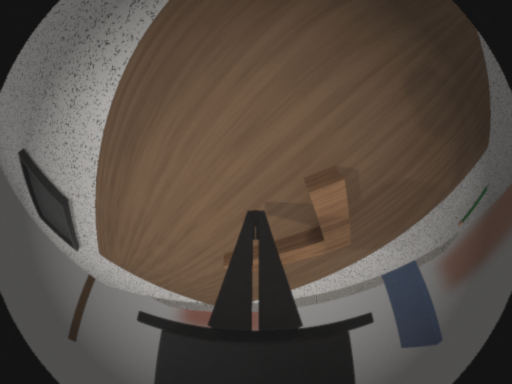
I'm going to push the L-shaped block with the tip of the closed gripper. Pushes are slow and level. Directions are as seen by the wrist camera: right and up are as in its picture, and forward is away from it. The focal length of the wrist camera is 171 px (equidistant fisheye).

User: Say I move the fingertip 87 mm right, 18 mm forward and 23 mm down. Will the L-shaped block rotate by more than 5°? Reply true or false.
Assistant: true

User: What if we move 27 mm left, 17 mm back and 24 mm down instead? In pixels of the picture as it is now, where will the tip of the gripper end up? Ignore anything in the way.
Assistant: (213, 254)

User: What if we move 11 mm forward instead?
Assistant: (255, 213)

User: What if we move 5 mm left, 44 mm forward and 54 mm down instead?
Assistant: (251, 261)

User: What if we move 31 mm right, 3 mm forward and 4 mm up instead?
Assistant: (298, 209)

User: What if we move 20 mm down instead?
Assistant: (255, 242)
